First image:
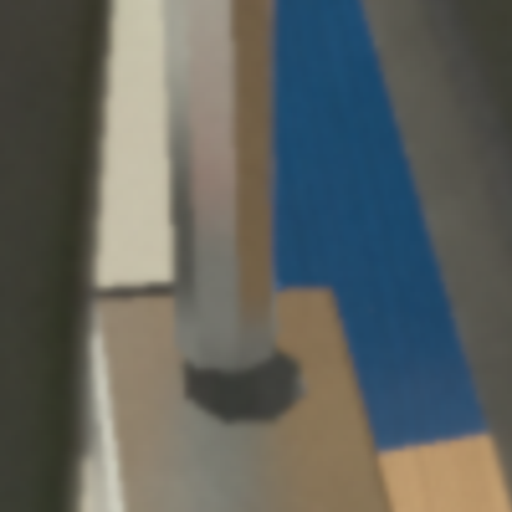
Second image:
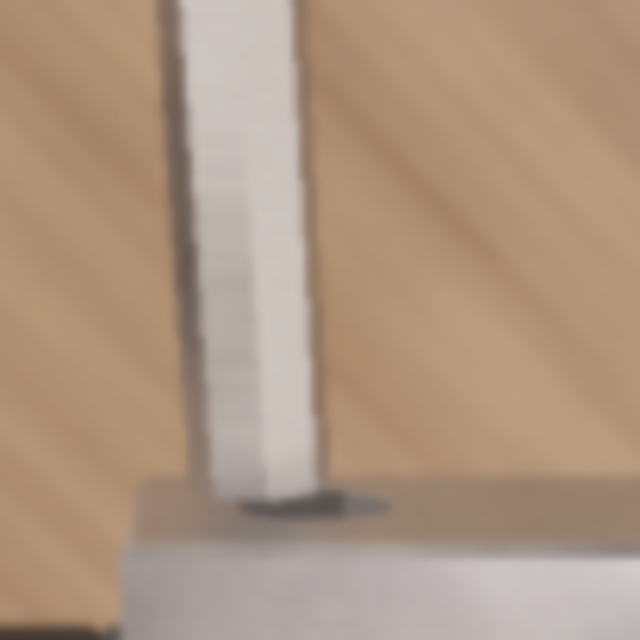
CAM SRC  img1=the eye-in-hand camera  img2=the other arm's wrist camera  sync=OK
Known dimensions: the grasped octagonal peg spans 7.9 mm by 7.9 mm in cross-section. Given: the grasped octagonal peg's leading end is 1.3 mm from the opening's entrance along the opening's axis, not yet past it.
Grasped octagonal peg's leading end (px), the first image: (226,338)
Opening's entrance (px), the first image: (243,379)
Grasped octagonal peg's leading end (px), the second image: (259,485)
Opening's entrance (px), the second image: (316,503)
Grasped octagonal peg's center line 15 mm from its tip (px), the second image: (244,231)
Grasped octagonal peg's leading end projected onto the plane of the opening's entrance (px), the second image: (260,506)
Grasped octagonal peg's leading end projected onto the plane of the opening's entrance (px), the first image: (226,351)
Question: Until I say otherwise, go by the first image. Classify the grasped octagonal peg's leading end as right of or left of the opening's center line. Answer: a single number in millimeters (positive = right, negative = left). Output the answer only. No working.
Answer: -1.4
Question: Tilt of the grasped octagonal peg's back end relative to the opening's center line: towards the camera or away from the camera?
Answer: Away
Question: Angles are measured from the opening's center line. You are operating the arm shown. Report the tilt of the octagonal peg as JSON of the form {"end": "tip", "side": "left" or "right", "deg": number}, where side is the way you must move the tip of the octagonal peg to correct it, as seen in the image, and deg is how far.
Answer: {"end": "tip", "side": "left", "deg": 2}
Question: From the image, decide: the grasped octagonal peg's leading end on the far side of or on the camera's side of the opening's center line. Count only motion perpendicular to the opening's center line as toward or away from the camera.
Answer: Far side
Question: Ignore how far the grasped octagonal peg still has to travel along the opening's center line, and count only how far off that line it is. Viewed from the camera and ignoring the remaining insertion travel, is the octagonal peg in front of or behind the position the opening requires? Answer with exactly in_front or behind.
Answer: behind
